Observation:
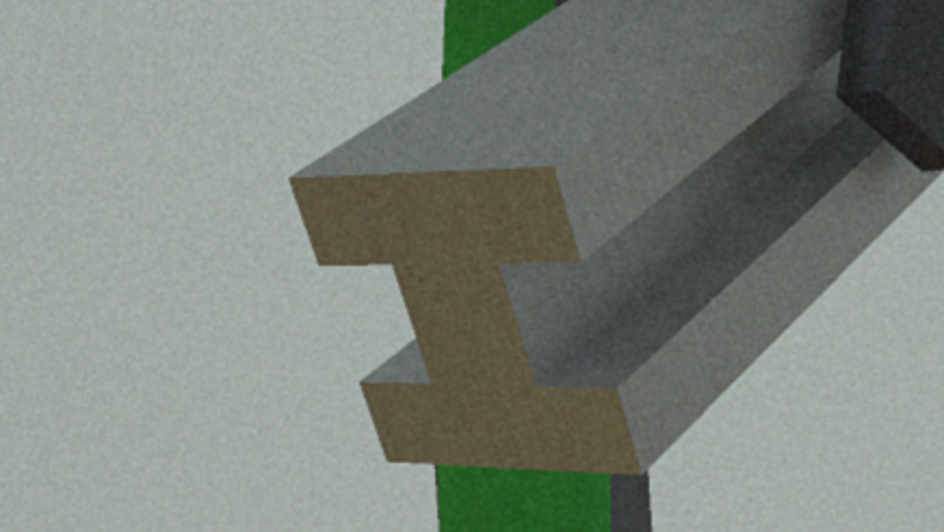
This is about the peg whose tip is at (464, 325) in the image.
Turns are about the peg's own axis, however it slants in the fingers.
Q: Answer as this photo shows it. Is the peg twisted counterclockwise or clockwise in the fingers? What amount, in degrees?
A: 6° clockwise
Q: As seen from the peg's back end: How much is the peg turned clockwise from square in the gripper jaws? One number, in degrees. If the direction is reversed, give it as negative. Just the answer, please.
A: -6
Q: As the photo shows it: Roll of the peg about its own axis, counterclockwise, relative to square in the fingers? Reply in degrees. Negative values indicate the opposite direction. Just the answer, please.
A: -6
